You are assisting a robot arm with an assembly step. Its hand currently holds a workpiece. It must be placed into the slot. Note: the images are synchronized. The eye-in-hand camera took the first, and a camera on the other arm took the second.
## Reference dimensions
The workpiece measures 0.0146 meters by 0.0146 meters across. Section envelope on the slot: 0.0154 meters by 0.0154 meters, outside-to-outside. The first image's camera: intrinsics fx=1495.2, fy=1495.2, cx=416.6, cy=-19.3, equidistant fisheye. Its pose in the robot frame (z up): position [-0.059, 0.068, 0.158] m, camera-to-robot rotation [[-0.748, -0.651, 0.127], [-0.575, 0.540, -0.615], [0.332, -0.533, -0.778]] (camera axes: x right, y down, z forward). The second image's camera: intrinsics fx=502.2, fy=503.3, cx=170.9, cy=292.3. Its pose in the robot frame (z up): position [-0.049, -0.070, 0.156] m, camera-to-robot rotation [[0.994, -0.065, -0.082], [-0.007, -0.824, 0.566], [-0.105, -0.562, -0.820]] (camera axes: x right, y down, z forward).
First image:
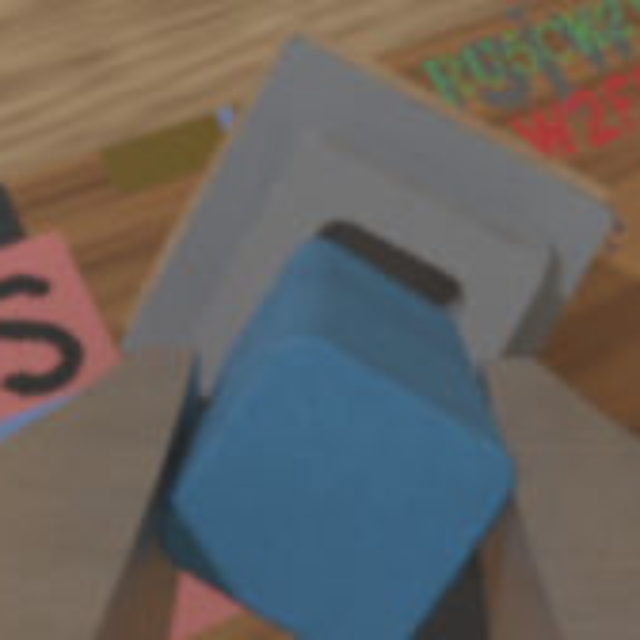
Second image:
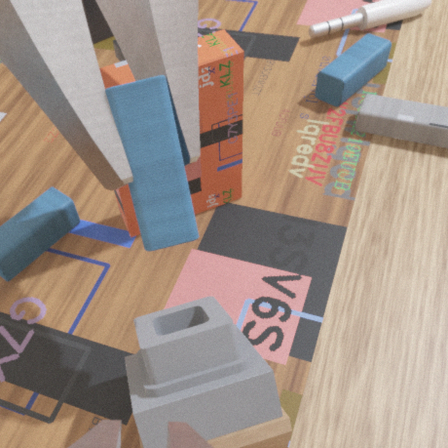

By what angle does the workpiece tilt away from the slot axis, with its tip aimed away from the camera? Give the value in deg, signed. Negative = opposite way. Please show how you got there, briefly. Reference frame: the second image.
If it were straight, the workpiece would be seen about 78° from end-on
It's seen about 76° from end-on
Its tail end leans 78 - 76 = 2° nearer to the camera, so its tip points further from the camera
So: 2
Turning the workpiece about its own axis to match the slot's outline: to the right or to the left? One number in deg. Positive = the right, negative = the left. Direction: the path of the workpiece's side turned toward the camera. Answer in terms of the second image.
4
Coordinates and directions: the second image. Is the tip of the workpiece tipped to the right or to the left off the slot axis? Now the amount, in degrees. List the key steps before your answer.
Tip at [170, 239]
30 mm back along its center line: [143, 125]
If it were straight, that would be at [140, 125]
The difference has a component of 3.0 px to the right
At about 4.0 px/mm, that's 3.0 / 4.0 = 0.8 mm
Its tail end leans asin(0.8 / 30) = 2° that way, so its tip points to the left
So: left, 2°
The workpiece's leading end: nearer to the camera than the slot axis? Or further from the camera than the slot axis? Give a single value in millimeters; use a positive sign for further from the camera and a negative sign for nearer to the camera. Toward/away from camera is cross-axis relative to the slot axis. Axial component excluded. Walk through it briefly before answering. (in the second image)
The second image: tip at [170, 239], slot at [179, 320]
The first image: tip at [338, 355], slot at [362, 320]
Let g be the gap along the axis, d the offset away from the second image's camera, and s the offset to the right in the second image
s ≈ 3.1 mm
In the second image it looks 21.5 mm out along the axis: 0.94 g + 0.35 d = 21.5
In the first image it looks 2.7 mm out along the axis: 0.23 g + 0.79 d - 0.57 s = 2.7
Solving: g = 23.3 mm, d = -1.1 mm
So: -1.1
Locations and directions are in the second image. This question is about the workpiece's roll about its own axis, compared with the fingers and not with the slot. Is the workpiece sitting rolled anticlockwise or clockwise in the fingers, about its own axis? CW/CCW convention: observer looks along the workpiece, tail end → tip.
clockwise
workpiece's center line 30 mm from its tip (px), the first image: [336, 459]
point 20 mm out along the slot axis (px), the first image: [364, 377]
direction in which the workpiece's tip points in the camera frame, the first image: [-0.05, 0.05, 1.00]
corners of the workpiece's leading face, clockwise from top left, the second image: [142, 239], [193, 227], [200, 239], [145, 253]
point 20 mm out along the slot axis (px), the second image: [162, 253]
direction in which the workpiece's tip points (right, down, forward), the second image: [0.22, 0.91, 0.34]
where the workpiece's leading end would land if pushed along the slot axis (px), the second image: [190, 318]
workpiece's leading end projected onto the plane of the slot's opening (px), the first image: [340, 292]
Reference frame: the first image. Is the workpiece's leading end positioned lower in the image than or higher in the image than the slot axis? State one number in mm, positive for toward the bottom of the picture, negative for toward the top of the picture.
-2.6
